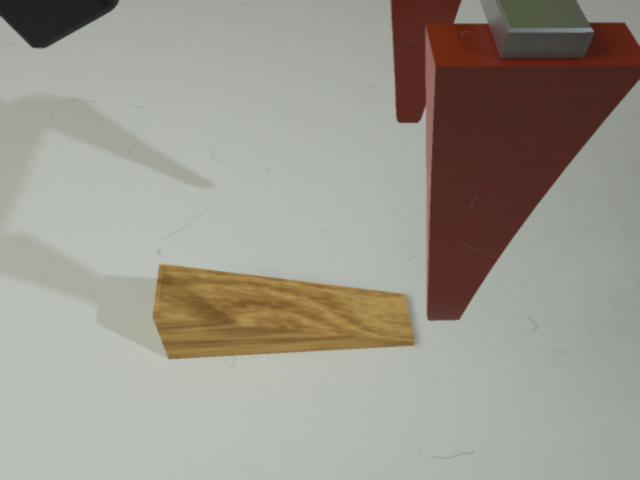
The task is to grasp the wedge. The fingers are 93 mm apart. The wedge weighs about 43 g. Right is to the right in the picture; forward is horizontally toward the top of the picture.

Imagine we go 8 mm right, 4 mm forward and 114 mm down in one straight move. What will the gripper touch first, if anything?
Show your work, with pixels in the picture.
Path of the gripper's tip: (422, 205) to (407, 351)
Height above the table: 101 mm to -13 mm
After 103 mm, a finger hits the table at (405, 261).
Answer: The table
